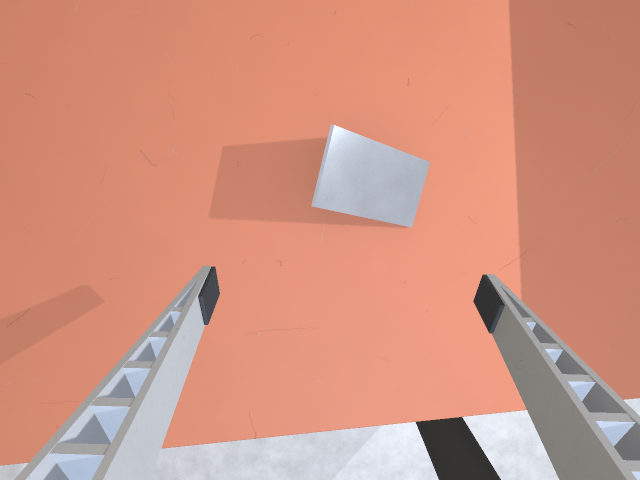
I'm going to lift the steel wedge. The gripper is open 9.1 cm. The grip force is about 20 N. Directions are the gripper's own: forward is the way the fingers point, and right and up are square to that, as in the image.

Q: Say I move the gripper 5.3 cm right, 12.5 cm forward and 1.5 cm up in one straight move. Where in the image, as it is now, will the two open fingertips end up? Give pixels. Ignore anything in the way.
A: [352, 137] and [498, 141]

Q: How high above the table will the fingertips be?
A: 2.7 cm

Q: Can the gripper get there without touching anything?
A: No.

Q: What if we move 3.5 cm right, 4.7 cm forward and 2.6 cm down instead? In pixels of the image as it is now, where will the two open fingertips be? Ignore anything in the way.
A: [318, 262] and [499, 267]

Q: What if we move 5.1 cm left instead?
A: [72, 275] and [331, 283]
